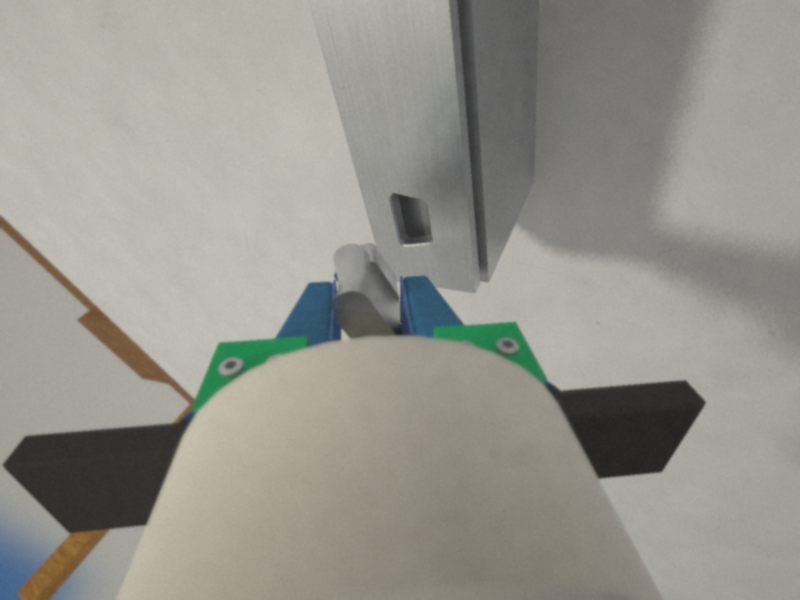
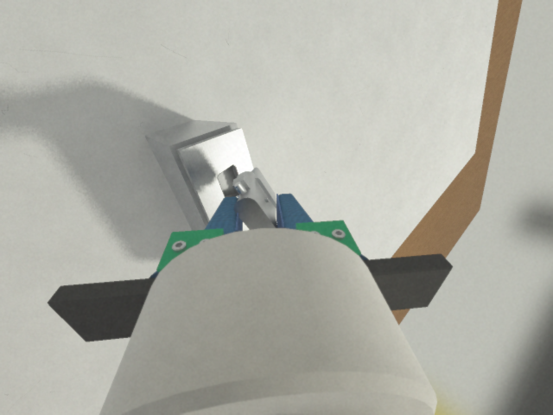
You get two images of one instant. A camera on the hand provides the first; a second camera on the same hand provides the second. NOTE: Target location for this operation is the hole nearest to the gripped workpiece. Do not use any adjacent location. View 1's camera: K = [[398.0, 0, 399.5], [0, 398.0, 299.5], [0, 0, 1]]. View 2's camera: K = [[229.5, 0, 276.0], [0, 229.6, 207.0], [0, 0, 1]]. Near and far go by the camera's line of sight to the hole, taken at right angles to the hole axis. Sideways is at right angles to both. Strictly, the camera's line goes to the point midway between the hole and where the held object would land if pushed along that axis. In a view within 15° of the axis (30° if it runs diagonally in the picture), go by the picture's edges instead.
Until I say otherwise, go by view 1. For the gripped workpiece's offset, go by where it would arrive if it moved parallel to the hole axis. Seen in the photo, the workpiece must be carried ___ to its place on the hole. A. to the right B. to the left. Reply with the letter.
A

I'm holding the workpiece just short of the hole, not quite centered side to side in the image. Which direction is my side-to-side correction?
Rightward.

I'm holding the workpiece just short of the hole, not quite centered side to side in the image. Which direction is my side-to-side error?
Leftward.

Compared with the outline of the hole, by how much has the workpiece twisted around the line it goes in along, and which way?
Anticlockwise, 18°.

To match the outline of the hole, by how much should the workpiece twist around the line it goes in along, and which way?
Clockwise, 18°.

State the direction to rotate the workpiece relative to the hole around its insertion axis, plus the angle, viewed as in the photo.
clockwise, 18°

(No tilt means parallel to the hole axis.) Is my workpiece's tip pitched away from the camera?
Yes.

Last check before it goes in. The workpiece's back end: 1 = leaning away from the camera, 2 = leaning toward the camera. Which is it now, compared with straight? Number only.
2

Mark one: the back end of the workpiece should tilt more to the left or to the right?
left

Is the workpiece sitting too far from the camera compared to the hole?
Yes

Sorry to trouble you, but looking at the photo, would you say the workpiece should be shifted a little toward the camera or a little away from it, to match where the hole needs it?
toward

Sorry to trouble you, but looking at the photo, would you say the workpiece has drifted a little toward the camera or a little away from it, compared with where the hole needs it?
away
